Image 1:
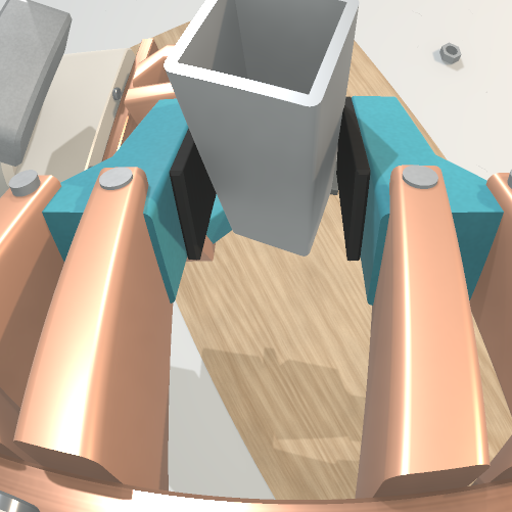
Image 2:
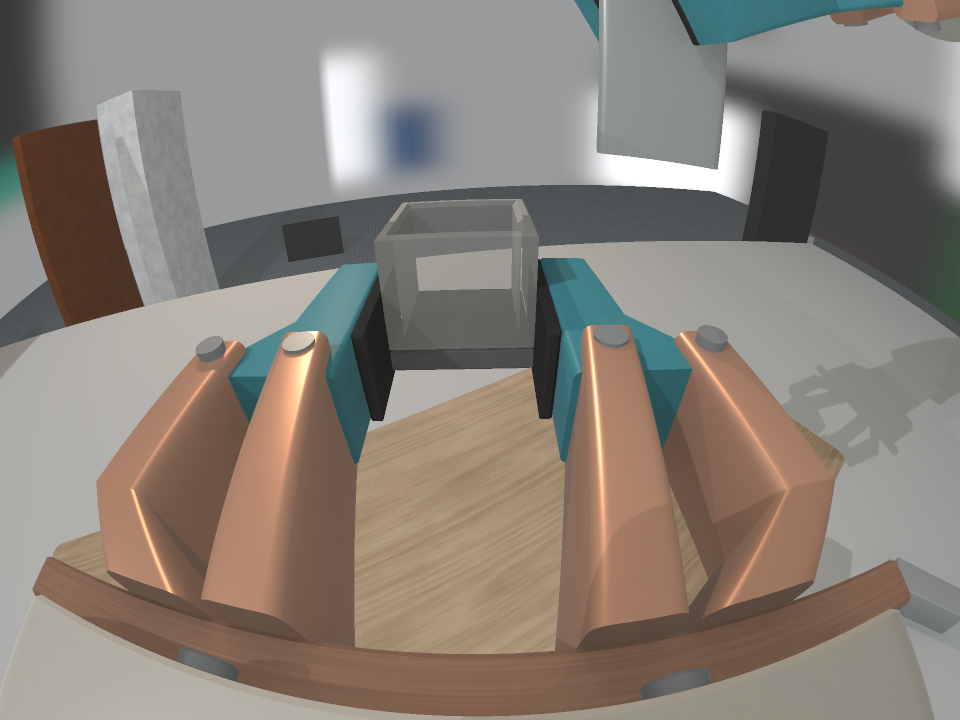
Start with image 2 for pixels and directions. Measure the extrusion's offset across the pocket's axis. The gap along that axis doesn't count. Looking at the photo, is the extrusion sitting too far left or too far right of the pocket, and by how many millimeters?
Too far right, 34.5 mm
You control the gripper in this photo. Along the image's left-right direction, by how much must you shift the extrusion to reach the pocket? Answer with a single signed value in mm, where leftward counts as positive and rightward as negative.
+34.5 mm
